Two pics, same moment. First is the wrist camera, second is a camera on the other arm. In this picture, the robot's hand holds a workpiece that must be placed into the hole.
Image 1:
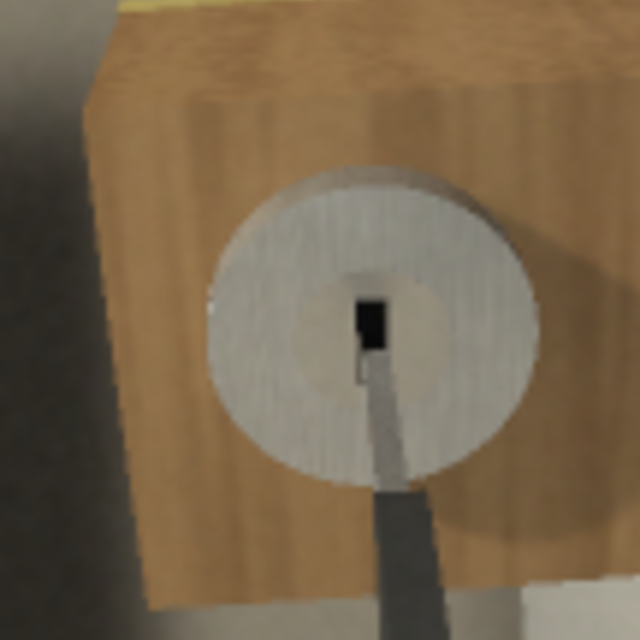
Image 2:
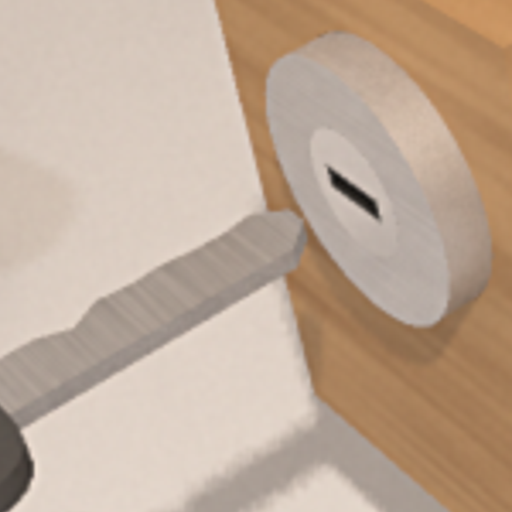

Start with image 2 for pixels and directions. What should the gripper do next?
It's lined up and straight, so guide it straight in.
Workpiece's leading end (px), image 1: [375, 376]
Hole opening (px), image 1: [373, 342]
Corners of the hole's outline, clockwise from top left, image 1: [355, 299], [386, 297], [390, 383], [359, 385]
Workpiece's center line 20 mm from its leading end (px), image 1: [390, 505]
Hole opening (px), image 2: [354, 193]
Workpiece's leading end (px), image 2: [298, 224]
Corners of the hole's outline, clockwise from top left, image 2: [326, 163], [377, 200], [382, 223], [331, 186]
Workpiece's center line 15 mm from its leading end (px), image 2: [161, 303]
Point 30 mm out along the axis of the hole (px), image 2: [79, 352]
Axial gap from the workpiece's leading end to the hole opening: 6.4 mm
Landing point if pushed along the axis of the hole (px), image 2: [353, 192]
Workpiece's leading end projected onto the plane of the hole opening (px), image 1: [371, 342]
